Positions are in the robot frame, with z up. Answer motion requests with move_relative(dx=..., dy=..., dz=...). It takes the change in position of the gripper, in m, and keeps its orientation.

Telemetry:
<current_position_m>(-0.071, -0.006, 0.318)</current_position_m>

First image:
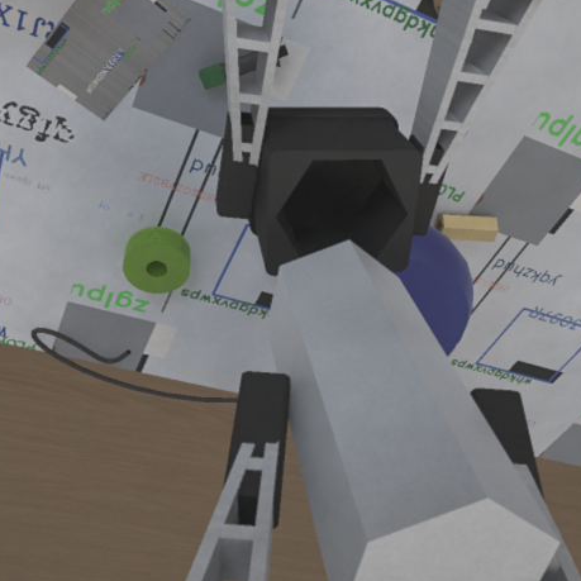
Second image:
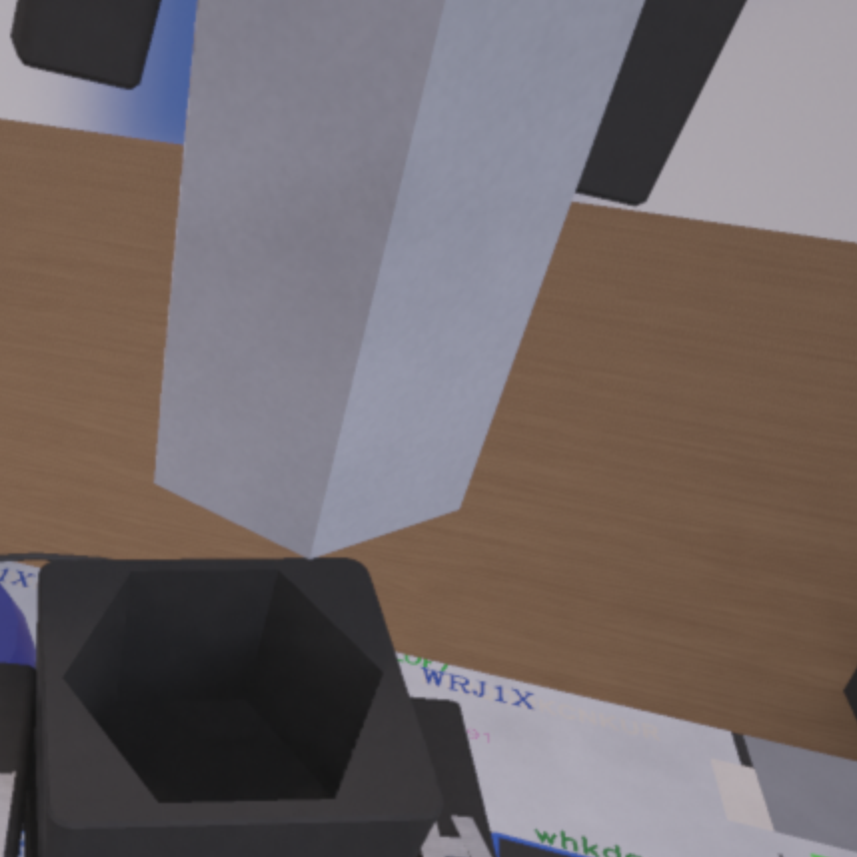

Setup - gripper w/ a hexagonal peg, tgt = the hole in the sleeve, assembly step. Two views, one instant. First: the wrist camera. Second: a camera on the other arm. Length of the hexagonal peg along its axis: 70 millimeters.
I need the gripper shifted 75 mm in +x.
move_relative(dx=0.075, dy=0.000, dz=0.000)
